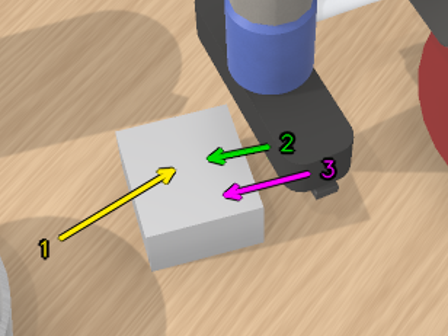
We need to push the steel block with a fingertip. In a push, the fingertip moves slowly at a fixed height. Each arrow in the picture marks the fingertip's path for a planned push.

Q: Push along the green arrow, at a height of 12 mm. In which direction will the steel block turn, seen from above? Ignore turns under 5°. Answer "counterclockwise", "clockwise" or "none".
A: counterclockwise
